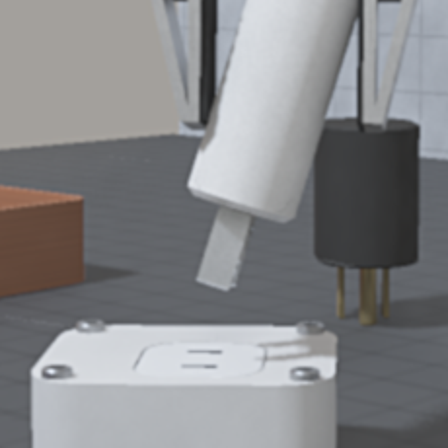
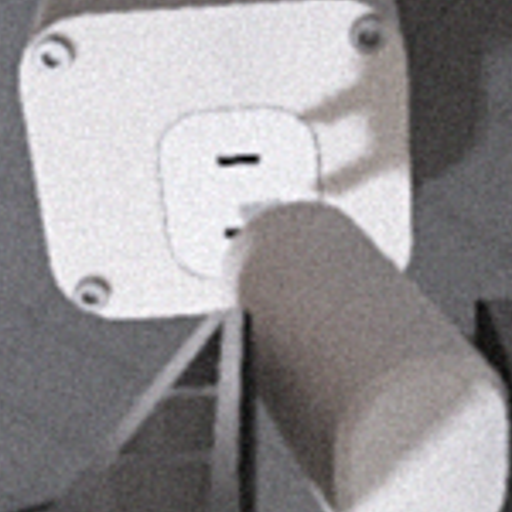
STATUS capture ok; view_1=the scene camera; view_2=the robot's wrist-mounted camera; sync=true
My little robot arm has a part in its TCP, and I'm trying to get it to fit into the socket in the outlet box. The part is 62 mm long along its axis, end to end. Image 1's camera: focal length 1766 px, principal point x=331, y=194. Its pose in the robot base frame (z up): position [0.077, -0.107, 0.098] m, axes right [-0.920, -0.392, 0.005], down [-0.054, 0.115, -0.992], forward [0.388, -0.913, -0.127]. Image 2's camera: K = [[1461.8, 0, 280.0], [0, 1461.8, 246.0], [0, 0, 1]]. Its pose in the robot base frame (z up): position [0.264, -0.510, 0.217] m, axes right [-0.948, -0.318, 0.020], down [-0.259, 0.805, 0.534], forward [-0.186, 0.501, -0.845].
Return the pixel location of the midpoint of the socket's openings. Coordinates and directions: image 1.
x=201, y=359
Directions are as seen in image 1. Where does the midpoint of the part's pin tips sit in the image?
x=216, y=283
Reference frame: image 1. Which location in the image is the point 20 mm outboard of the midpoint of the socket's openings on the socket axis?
x=201, y=255
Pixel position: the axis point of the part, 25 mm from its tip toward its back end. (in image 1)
x=255, y=158
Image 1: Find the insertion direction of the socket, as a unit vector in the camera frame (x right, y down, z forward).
[0.00, 0.99, 0.13]
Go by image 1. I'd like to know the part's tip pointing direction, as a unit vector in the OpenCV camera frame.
[-0.30, 0.95, 0.01]
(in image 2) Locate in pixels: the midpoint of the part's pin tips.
x=260, y=245
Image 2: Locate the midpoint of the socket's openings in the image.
x=241, y=196
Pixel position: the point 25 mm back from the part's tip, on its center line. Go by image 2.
x=316, y=320
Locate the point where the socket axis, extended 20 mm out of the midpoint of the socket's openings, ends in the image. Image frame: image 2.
x=241, y=268
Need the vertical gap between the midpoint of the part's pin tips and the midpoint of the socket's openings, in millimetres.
14.6
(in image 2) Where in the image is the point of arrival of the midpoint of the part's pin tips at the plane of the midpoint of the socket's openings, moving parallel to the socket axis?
x=259, y=194
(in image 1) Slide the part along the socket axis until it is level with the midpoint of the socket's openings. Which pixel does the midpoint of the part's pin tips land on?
x=216, y=358
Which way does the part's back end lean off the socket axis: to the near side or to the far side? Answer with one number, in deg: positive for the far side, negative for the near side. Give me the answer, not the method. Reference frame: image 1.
5
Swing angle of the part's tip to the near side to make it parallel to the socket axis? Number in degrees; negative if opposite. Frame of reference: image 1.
-5
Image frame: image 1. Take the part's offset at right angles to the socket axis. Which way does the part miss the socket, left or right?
right
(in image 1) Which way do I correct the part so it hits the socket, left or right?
left
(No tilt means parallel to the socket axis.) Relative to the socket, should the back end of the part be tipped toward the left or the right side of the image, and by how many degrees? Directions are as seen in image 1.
Toward the left side, 18 degrees
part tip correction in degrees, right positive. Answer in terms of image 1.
18
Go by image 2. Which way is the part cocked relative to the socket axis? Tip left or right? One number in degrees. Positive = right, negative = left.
-17
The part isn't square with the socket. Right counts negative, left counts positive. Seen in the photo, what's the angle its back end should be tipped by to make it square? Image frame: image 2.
17°
